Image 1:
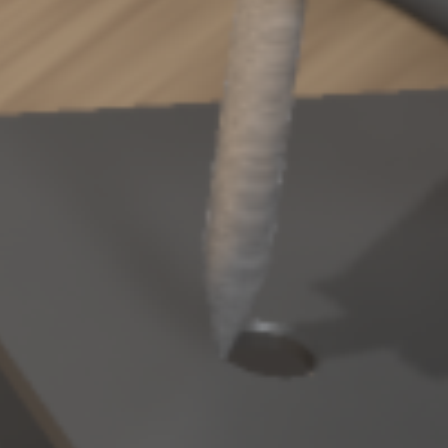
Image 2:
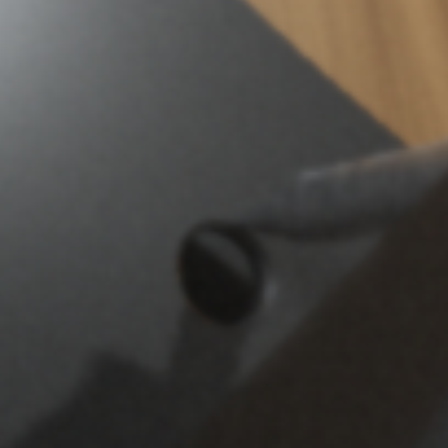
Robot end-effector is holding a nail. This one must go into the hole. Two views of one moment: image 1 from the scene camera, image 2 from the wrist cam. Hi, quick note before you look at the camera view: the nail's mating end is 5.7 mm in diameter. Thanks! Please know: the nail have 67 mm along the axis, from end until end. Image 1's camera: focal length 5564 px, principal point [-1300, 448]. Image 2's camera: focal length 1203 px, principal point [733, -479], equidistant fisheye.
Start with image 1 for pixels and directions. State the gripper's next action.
Tilt the nail's back end 3.4 deg right and 4.3 deg closer to the camera, pivoting on its tip. Move the nail 3.8 mm right and 3.1 mm farther from the camera. Then push it straight in.
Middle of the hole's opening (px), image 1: [269, 349]
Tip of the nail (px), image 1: [222, 356]
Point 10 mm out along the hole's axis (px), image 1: [290, 249]
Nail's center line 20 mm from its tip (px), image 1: [251, 145]
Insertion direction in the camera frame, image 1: [-0.03, 0.84, 0.54]
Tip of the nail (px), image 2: [242, 223]
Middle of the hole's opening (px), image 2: [227, 275]
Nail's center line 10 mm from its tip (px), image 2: [325, 207]
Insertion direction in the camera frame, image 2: [-0.79, 0.52, 0.31]
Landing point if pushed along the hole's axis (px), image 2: [240, 223]
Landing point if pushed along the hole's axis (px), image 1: [221, 358]
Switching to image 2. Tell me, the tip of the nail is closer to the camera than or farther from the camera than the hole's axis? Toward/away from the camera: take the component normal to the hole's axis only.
Farther
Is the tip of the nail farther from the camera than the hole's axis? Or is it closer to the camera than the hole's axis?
Farther
